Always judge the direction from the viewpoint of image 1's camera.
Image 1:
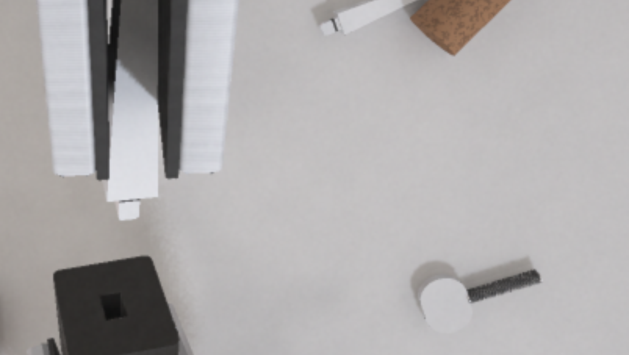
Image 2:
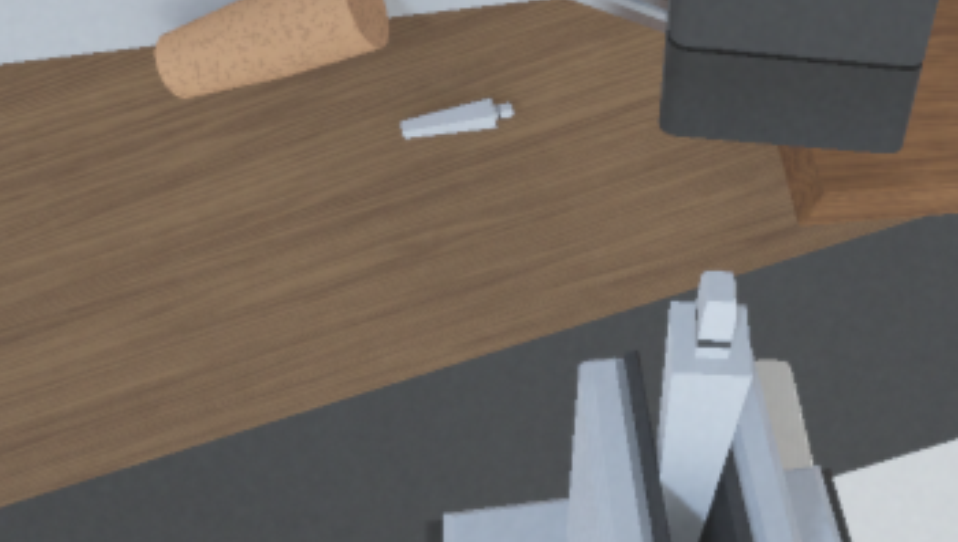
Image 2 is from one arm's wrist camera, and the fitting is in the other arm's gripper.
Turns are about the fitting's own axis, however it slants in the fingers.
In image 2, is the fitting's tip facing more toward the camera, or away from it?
toward

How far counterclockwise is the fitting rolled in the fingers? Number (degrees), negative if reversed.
9
